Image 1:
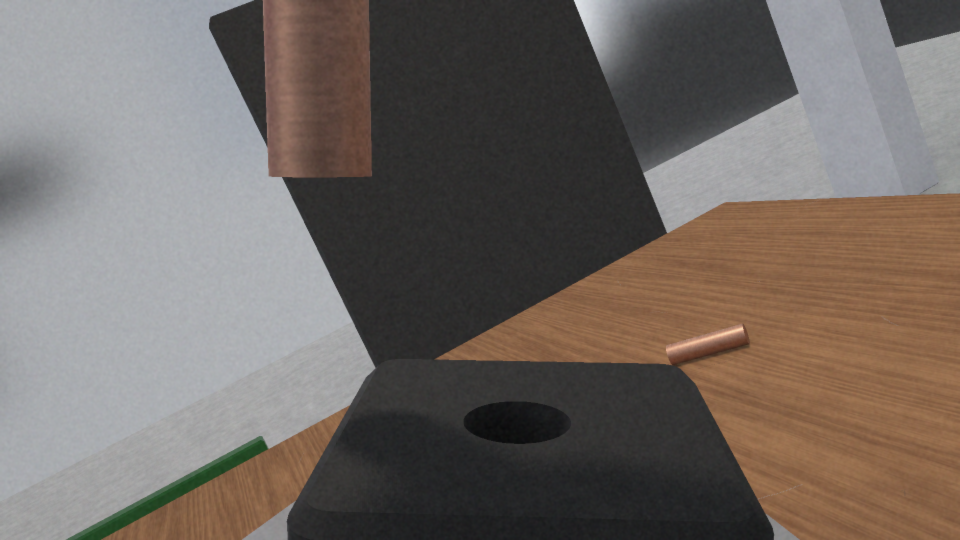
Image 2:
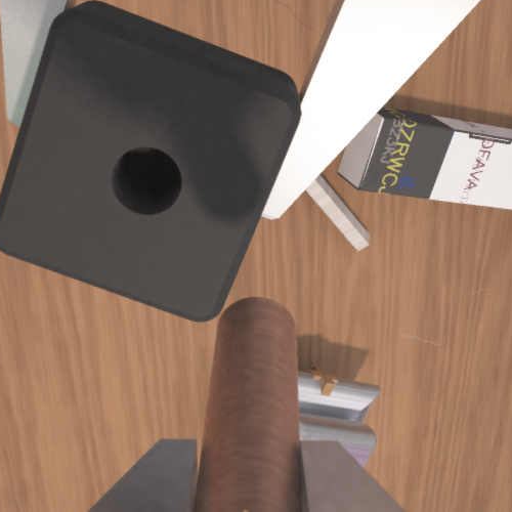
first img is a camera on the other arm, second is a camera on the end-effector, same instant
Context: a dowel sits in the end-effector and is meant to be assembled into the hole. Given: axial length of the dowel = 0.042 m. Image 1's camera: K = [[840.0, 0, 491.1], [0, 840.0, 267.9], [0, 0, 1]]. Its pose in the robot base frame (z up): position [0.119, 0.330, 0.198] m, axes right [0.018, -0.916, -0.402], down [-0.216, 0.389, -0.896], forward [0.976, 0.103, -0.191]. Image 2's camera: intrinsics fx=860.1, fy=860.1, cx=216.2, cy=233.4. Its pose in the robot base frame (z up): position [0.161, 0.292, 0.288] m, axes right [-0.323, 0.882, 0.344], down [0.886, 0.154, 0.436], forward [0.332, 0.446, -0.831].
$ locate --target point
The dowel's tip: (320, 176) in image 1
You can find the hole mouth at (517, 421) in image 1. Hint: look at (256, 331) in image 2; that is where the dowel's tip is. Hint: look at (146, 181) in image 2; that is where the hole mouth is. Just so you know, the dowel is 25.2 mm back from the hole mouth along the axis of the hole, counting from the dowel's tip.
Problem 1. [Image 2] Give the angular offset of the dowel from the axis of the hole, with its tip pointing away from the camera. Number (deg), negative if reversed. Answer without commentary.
-5
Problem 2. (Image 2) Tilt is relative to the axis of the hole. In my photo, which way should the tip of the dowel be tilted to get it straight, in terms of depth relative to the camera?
Away from the camera
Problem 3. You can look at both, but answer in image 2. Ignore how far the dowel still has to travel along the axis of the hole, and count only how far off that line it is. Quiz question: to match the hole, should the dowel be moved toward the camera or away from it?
Toward it
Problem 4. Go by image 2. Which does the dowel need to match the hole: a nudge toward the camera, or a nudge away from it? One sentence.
It needs a nudge toward the camera.
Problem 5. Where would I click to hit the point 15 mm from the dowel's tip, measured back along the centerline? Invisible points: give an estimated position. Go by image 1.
(317, 35)
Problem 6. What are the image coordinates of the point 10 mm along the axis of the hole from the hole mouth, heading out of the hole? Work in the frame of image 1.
(517, 331)
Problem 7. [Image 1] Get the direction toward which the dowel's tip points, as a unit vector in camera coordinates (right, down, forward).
[0.00, 0.99, 0.13]
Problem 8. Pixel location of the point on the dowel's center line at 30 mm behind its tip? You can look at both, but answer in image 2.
(249, 475)
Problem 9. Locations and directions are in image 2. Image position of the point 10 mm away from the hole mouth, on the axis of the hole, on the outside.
(138, 199)
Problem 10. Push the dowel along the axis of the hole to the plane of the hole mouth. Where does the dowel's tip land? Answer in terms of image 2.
(256, 264)
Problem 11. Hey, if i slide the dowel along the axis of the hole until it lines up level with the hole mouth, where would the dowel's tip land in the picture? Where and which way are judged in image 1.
(329, 393)
